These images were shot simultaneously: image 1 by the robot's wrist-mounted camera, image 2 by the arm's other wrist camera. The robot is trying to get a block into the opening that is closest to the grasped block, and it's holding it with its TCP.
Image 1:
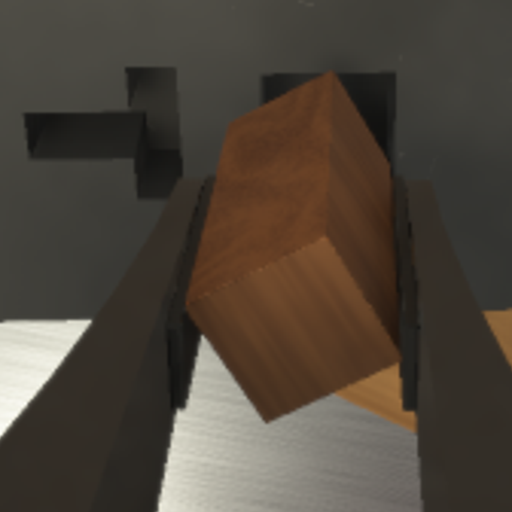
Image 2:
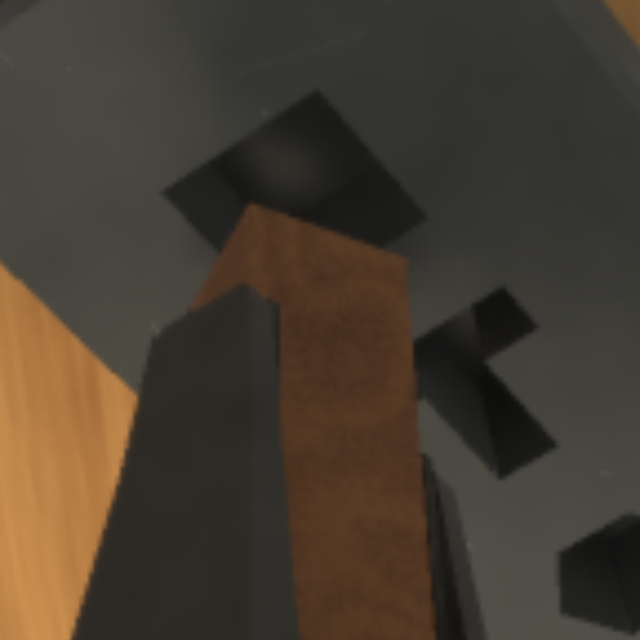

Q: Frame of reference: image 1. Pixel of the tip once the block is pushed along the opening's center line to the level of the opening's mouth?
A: (309, 115)

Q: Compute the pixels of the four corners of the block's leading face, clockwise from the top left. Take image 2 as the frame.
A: (250, 202), (405, 257), (333, 369), (183, 318)

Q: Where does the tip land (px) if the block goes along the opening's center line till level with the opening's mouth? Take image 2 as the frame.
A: (289, 238)

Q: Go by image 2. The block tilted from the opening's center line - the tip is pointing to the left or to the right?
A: Right

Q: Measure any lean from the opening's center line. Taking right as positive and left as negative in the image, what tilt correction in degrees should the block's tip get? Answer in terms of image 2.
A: -3.5°

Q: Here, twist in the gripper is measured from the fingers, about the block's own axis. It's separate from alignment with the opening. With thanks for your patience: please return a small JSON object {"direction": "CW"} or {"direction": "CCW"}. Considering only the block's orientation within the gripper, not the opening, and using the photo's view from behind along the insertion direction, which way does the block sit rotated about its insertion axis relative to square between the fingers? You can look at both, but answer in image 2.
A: {"direction": "CCW"}

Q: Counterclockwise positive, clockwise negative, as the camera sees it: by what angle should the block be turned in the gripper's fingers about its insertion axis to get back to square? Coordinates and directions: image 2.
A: -29.1°

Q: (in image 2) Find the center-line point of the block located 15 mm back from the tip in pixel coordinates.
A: (291, 407)

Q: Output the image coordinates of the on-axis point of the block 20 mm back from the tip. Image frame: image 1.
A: (304, 214)

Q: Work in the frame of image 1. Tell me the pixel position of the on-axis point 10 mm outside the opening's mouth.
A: (330, 168)

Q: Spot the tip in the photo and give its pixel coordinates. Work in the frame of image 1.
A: (309, 143)

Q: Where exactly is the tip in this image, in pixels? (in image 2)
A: (293, 288)

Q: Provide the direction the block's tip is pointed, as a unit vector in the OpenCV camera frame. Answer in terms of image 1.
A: [0.00, -0.33, 0.94]

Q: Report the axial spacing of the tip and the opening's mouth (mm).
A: 8.1

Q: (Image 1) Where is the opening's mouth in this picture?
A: (328, 132)

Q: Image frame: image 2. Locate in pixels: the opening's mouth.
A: (296, 205)

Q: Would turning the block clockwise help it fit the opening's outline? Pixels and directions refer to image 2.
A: Yes.

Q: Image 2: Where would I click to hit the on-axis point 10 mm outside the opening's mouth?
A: (301, 267)

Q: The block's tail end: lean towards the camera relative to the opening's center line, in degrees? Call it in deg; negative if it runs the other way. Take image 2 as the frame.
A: -5.1

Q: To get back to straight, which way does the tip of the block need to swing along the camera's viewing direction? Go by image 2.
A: Away from the camera

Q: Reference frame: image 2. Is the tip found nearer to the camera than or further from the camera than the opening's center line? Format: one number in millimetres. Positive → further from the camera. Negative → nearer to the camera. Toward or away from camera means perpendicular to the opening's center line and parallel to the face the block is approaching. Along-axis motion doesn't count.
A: 4.0
